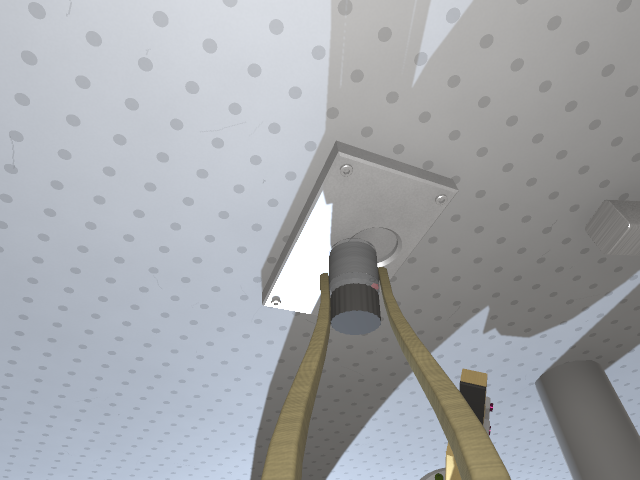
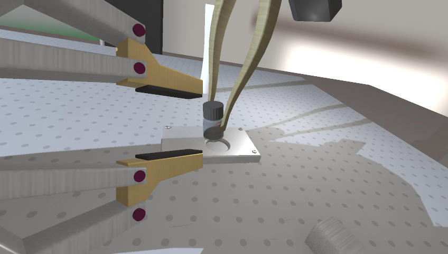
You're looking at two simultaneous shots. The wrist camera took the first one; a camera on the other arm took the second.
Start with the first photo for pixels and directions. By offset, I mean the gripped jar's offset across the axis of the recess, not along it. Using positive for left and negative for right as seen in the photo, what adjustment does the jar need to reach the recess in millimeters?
-9 mm

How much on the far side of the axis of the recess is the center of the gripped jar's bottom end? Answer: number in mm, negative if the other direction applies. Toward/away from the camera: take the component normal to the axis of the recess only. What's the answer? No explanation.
-4

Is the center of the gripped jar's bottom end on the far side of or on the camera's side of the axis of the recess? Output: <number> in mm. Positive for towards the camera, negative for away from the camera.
+4

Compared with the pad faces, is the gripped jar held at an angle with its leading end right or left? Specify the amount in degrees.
right, 4°

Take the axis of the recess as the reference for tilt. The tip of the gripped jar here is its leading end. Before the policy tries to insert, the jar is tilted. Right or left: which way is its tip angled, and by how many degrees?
Right, 7 degrees

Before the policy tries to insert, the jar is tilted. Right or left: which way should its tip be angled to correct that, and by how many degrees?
Left, 7 degrees

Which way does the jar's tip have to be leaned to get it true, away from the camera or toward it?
Away

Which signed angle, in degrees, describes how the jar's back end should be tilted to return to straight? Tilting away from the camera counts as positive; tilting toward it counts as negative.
-5°

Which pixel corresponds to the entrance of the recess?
(373, 249)

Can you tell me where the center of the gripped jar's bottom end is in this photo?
(352, 249)

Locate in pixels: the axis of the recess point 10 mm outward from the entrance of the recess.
(377, 265)

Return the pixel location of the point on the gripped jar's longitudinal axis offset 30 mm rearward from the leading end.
(355, 309)

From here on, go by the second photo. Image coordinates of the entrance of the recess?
(217, 144)

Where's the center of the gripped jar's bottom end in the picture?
(213, 137)

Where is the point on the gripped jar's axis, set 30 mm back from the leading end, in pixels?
(213, 110)

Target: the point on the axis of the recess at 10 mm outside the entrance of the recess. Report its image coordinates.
(219, 135)

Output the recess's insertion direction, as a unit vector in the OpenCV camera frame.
[-0.17, 0.86, 0.47]

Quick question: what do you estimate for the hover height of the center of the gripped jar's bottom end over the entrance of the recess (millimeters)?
1 mm

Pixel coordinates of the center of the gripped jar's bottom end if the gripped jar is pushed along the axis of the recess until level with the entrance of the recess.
(213, 138)

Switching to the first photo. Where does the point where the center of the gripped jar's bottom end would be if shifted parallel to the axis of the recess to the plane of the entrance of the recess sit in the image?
(352, 247)

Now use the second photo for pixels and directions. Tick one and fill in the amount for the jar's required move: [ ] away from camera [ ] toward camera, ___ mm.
Toward camera, 8 mm

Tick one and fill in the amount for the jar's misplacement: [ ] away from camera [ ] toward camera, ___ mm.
Away from camera, 8 mm
